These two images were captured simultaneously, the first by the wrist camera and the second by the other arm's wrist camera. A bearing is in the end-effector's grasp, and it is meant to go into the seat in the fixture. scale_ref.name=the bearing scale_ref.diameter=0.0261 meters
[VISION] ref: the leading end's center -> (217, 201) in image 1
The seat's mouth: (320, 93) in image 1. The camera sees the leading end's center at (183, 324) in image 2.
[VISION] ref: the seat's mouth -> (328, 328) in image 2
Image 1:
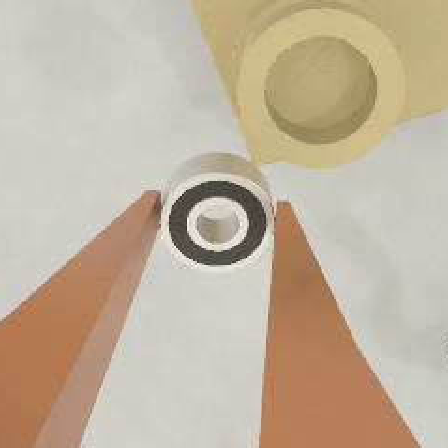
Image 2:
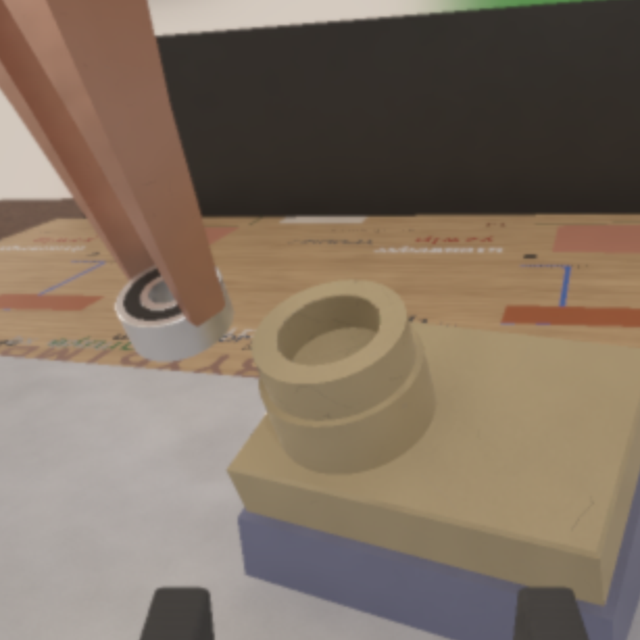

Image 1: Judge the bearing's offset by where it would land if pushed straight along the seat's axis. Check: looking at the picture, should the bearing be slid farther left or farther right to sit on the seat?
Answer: Farther right
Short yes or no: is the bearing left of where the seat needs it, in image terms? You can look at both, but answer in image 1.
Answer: Yes
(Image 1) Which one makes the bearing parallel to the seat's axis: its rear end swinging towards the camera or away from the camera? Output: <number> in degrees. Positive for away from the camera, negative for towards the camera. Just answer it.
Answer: 0.1
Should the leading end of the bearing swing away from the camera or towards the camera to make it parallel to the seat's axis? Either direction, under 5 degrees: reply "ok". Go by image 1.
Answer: ok
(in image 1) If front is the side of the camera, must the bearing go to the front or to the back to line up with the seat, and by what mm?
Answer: To the front, 24 mm.
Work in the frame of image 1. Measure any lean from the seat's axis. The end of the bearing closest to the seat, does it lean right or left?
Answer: It leans left.
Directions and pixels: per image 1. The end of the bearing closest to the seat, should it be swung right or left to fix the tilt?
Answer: It should be swung right.
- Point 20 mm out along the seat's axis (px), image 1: (328, 122)
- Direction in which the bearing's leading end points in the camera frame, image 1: [-0.07, -0.41, 0.91]
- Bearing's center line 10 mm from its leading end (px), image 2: (169, 294)
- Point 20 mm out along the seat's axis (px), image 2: (306, 263)
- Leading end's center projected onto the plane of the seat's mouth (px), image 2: (196, 352)
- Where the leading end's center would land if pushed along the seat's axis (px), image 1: (219, 184)
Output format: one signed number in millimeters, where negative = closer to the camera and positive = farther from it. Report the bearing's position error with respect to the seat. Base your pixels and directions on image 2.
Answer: 12
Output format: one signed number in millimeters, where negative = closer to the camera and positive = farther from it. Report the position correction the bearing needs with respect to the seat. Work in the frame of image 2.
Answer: -12
